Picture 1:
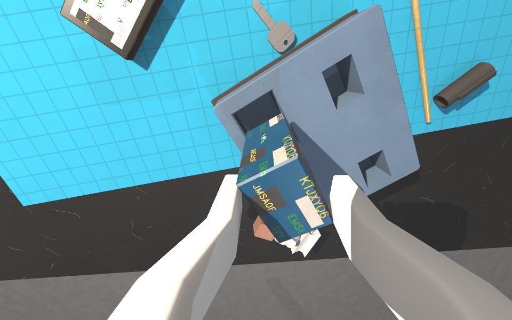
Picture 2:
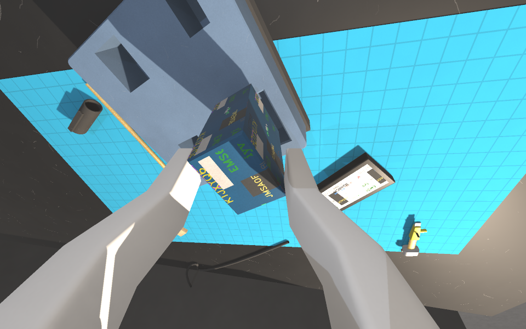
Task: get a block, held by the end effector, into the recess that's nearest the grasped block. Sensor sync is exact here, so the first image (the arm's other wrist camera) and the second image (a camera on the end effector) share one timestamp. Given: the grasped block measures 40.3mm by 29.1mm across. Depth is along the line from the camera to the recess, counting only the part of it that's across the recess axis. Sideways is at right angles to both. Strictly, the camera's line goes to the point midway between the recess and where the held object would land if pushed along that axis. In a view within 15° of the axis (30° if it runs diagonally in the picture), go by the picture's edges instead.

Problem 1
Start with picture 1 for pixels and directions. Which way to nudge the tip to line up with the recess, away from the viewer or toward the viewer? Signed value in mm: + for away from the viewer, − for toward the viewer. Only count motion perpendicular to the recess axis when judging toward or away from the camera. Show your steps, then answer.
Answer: Picture 1: tip at (277, 145), recess at (267, 128)
Picture 2: tip at (248, 118), recess at (258, 125)
Let g be the gap along the axis, d the offset away from picture 1's camera, and s the offset to the right in picture 1
s ≈ 0.0 mm
In picture 1 it looks 14.1 mm out along the axis: 0.29 g + 0.96 d = 14.1
In picture 2 it looks -3.1 mm out along the axis: 0.5 g - 0.6 d + 0.63 s = -3.1
Solving: g = 8.4 mm, d = 12.2 mm
=> -12.2
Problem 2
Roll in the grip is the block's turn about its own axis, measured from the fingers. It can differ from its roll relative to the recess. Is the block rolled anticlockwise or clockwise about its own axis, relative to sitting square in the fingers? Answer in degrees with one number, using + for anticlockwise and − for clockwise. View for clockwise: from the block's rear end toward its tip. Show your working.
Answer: Across its tip, its midline runs from (261, 153) to (293, 136)
Square in the fingers, that would run from (259, 145) to (295, 145)
So it's rolled about 29° anticlockwise
=> 29
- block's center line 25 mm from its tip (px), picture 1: (279, 159)
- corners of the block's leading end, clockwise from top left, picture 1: (248, 132), (281, 114), (304, 157), (273, 171)
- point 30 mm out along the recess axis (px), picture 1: (274, 140)
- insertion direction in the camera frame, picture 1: [-0.10, -0.39, 0.91]
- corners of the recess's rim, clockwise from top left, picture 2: (225, 110), (263, 91), (290, 140), (255, 153)
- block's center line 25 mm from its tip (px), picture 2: (246, 133)
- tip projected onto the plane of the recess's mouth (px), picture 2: (250, 113)
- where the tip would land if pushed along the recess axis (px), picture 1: (274, 141)
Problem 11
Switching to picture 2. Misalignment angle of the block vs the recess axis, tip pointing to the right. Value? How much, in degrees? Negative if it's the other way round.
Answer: -6
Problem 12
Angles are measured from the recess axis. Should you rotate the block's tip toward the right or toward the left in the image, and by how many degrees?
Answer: Toward the right, 6°
